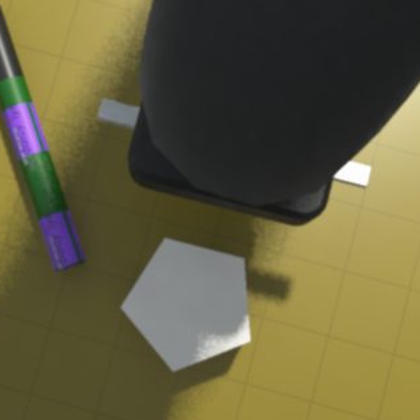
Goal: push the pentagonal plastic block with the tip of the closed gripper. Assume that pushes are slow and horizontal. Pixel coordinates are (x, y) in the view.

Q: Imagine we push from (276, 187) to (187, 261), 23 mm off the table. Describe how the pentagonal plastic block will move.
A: It slides, and turns counterclockwise by about 10° (seen from above).
